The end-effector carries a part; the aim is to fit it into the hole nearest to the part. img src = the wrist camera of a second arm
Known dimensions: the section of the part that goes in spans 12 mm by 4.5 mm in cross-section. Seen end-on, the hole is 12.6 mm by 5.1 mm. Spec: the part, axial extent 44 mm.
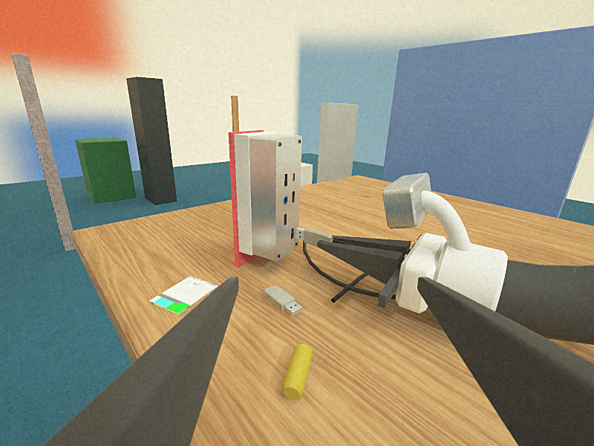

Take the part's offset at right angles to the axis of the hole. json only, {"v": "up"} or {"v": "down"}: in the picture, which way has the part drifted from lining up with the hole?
{"v": "up"}

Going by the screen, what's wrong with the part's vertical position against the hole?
It's high
